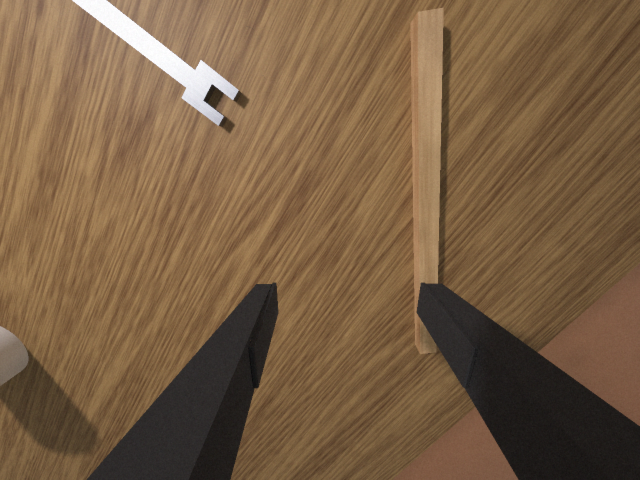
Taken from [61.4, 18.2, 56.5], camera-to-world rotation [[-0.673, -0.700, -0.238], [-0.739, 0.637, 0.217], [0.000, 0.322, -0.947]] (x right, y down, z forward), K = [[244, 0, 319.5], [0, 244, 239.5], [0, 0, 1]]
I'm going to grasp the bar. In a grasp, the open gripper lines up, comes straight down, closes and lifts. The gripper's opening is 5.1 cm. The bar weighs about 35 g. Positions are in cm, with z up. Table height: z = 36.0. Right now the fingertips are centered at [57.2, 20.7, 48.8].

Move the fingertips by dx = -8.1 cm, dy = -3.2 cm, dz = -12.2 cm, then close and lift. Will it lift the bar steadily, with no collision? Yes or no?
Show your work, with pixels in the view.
Open fingertips: [391, 260] and [448, 260]
Their height above the table: 0.6 cm
Way in: clear.
The fingers overlap it by 0.7 cm from their tips.
Width at the pads: 1.7 cm
Once gripped, the pads press on it about 5° from head-on.
Weight: about 35 g
Center of mass: [425, 217], 3.9 cm horizontally from the middle of where it's gripped
The pads can hold that.
Answer: Yes

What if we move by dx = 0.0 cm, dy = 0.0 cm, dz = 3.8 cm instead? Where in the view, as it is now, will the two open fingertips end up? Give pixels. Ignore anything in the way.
[248, 396] and [487, 395]

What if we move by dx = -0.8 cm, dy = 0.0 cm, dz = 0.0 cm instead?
[293, 311] and [430, 311]

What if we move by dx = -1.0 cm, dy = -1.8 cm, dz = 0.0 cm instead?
[333, 287] and [476, 286]

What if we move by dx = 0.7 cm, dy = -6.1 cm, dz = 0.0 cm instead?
[403, 165] and [572, 164]
